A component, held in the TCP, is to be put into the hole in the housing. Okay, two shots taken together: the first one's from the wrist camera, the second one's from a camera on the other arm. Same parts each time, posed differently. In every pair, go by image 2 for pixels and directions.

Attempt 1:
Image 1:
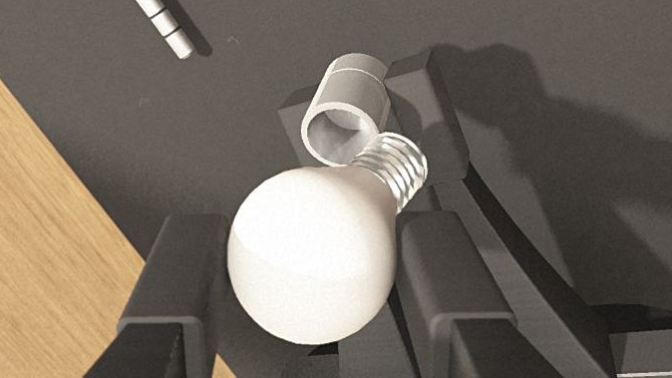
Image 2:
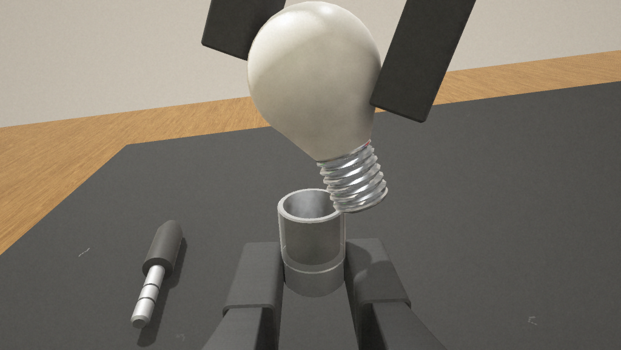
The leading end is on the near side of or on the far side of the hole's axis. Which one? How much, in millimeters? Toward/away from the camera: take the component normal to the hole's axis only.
5.3 mm to the near side
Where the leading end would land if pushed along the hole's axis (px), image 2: (361, 213)

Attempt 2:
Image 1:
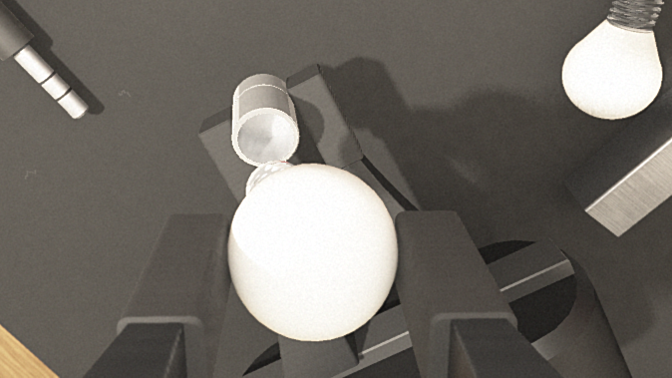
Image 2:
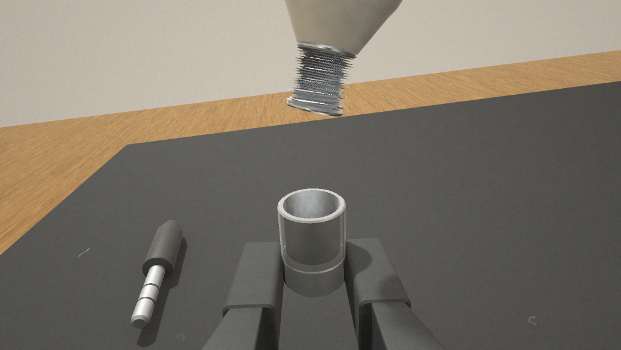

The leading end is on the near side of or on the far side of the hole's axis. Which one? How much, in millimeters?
0.1 mm to the far side
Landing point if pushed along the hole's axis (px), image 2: (317, 202)

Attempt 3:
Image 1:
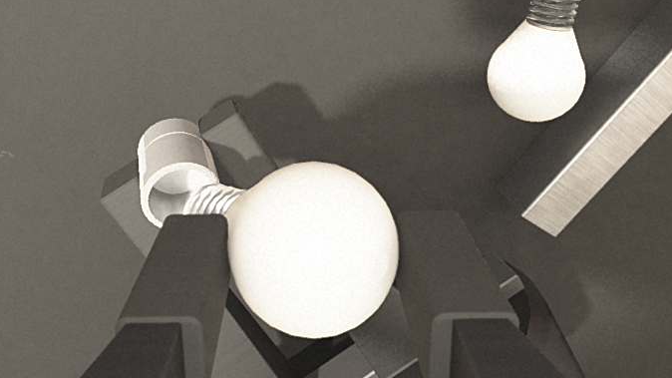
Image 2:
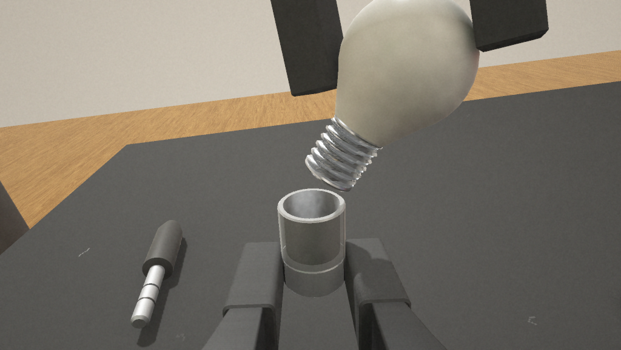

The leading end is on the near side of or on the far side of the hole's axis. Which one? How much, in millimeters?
1.5 mm to the near side
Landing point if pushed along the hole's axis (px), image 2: (328, 205)

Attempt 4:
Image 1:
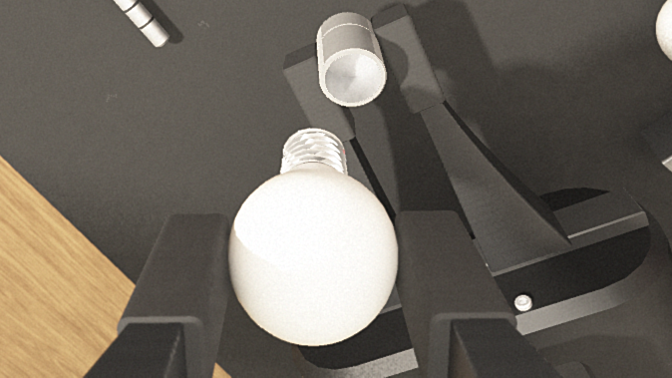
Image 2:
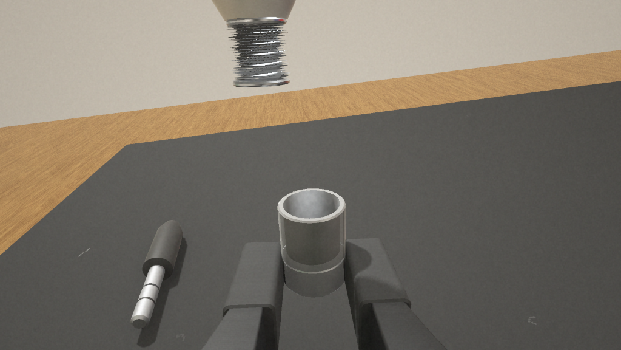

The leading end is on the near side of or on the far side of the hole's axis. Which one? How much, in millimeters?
4.3 mm to the far side
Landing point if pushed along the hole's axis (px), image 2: (272, 198)

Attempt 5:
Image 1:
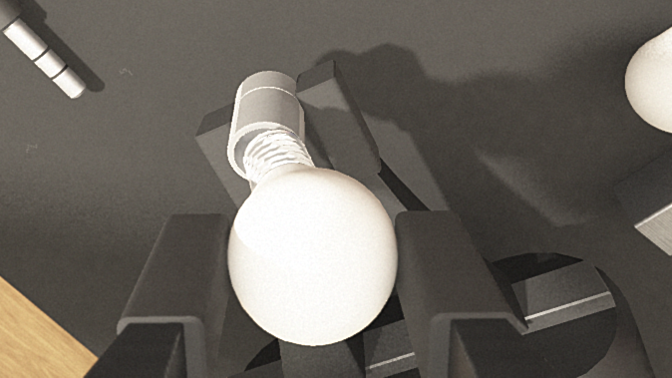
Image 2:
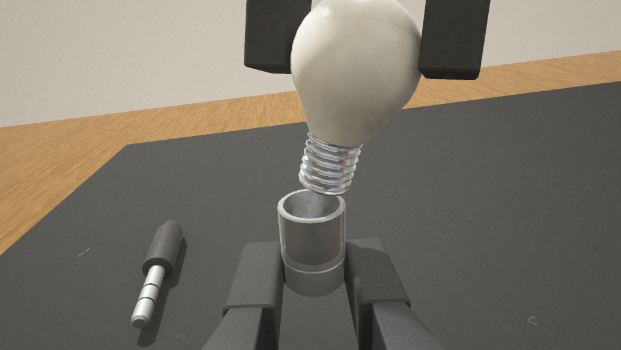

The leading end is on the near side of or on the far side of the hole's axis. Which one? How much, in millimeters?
2.4 mm to the far side
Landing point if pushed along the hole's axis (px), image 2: (323, 198)
